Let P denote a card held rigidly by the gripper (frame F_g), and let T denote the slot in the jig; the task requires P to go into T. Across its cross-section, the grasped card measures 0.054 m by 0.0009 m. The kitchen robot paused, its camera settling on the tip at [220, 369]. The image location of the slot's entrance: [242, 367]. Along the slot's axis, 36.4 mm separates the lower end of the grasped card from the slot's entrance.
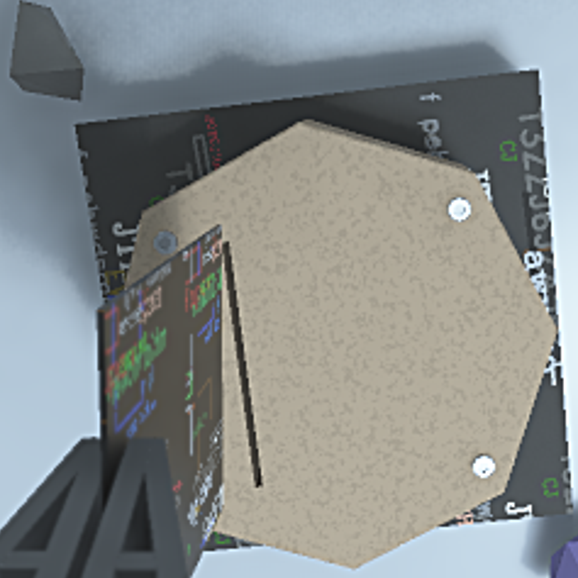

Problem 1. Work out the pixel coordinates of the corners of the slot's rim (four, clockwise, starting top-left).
[221, 245], [229, 244], [262, 484], [254, 485]
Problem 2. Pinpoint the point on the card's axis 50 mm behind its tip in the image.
[167, 448]
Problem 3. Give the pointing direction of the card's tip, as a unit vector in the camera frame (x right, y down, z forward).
[0.05, -0.23, 0.97]
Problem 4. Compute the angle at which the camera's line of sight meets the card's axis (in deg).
15.9 degrees
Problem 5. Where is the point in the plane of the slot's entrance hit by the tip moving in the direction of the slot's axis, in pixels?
[240, 332]
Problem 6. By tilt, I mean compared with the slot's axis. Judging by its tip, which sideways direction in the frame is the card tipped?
Right
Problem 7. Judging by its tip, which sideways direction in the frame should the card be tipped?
Left
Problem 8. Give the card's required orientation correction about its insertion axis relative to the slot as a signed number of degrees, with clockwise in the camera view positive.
-7.7°
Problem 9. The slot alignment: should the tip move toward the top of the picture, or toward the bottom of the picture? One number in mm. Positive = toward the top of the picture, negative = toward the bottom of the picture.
-8
